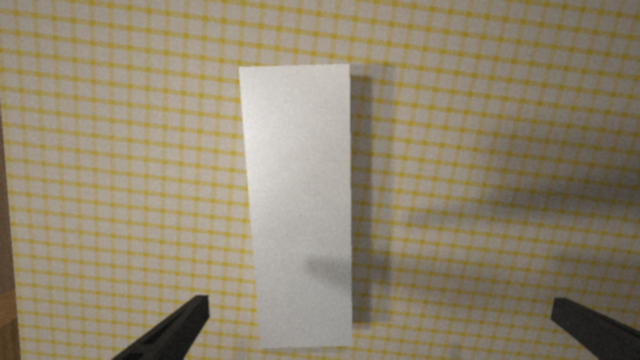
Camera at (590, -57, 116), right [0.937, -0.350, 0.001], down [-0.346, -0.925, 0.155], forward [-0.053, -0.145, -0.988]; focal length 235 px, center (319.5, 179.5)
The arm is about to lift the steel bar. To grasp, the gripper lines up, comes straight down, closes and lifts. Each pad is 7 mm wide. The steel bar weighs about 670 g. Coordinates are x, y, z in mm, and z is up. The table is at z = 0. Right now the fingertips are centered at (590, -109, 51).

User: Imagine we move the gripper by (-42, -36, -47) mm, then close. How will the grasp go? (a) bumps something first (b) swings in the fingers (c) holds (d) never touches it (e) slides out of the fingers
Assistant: b

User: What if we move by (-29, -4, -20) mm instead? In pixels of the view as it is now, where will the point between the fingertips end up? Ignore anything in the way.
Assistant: (300, 303)

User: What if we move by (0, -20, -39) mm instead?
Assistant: (373, 286)

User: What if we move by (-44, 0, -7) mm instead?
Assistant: (254, 332)

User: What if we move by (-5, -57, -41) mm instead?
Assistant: (385, 348)
